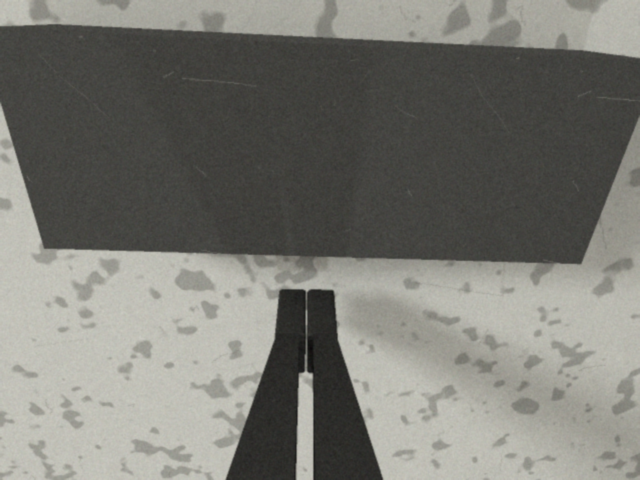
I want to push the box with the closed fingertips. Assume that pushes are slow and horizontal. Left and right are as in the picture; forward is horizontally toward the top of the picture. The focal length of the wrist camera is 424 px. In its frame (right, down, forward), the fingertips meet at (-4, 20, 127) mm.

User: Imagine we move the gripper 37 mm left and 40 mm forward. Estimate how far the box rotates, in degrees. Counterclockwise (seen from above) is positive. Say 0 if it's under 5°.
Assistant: -16
